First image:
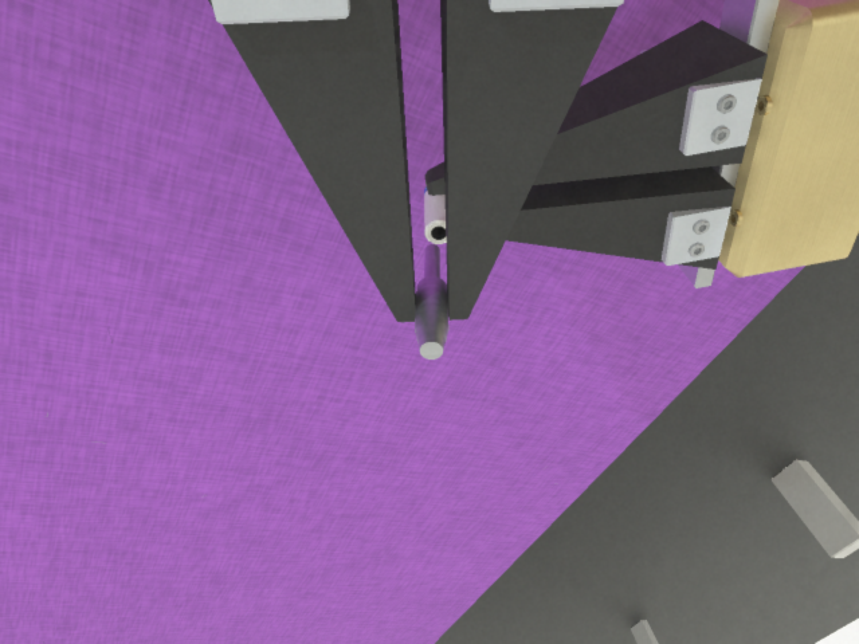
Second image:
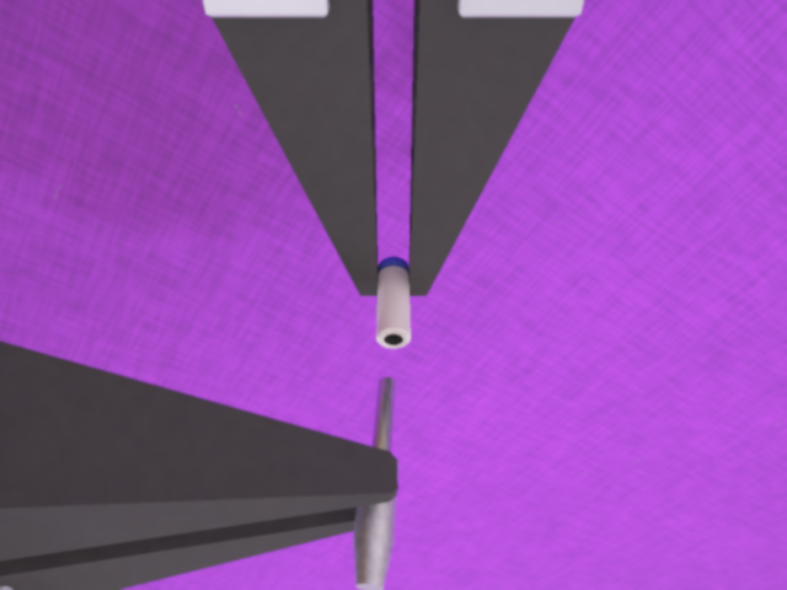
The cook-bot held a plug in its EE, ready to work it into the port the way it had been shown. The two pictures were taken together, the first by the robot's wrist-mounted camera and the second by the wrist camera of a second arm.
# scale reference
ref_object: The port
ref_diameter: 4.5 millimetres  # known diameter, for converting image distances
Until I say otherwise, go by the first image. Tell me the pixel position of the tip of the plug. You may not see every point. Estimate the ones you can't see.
[432, 249]
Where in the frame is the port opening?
[438, 233]
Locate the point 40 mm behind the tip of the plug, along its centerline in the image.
[431, 350]
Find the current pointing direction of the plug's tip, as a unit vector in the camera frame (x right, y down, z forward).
[0.01, -0.61, 0.80]
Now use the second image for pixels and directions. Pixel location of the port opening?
[393, 339]
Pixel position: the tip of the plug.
[387, 379]
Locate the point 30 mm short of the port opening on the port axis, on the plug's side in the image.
[393, 469]
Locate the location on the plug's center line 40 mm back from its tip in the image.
[369, 586]
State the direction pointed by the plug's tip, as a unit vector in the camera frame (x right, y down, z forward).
[0.07, -0.77, 0.64]
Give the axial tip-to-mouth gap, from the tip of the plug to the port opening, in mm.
9 mm
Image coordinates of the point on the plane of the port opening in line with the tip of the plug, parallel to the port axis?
[388, 344]
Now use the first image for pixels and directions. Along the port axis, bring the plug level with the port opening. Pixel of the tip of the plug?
[431, 230]
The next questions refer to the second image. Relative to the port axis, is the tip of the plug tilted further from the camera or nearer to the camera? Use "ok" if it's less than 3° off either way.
ok
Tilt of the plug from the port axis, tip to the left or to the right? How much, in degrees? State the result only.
Right, 4°
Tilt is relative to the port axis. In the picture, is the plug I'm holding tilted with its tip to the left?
No
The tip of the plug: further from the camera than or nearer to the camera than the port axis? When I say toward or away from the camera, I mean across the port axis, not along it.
Further
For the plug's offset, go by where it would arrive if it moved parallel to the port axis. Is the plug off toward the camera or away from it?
away
